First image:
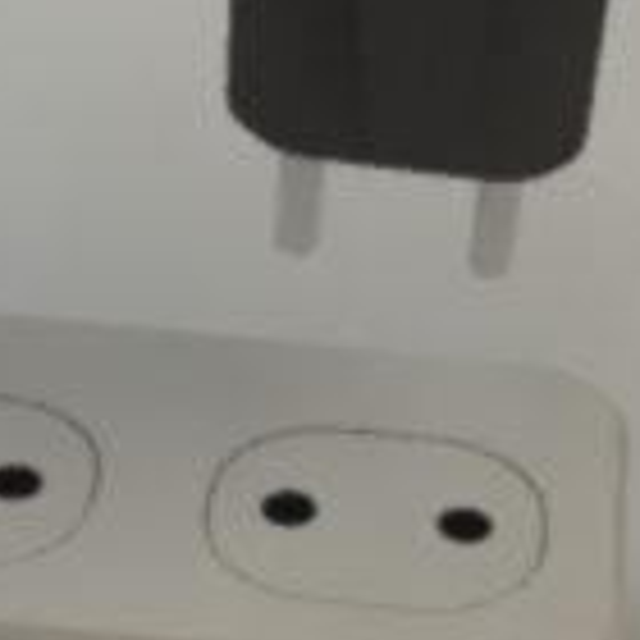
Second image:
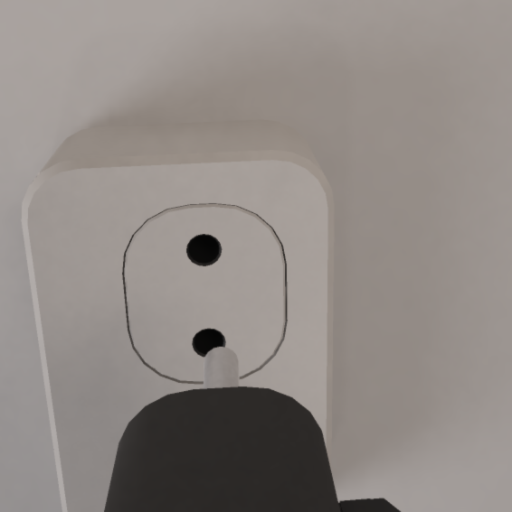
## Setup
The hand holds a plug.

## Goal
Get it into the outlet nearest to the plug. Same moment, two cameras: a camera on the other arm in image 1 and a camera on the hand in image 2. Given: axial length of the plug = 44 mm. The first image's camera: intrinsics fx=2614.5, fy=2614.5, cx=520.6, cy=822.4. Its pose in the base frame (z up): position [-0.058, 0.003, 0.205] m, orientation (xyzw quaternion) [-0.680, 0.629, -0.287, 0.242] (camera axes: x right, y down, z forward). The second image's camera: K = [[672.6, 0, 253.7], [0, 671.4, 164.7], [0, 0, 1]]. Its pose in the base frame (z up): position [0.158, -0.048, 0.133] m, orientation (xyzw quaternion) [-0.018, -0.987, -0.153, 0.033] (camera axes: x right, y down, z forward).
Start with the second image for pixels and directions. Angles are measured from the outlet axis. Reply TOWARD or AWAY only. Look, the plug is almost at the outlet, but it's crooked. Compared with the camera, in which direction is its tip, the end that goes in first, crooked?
AWAY
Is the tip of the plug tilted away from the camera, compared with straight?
Yes
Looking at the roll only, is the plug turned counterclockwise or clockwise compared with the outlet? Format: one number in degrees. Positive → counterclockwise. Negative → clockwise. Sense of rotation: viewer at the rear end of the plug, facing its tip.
0.3
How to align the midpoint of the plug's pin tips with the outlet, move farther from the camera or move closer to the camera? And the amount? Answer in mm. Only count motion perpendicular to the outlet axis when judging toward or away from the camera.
0 mm
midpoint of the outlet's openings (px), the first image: [377, 516]
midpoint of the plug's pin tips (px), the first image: [393, 257]
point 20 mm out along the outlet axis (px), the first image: [386, 365]
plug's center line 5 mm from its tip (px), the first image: [397, 213]
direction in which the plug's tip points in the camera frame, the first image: [-0.12, 0.70, 0.70]
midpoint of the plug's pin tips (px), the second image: [224, 422]
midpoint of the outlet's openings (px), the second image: [206, 297]
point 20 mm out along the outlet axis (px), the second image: [206, 361]
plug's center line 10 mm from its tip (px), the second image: [225, 475]
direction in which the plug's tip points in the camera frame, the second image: [-0.05, -0.27, 0.96]
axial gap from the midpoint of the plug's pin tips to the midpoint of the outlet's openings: 35 mm
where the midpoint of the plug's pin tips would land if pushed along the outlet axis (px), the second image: [219, 296]
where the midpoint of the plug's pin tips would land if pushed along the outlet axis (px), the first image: [376, 530]
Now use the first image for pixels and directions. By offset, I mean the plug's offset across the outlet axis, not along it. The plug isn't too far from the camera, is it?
No, it isn't.
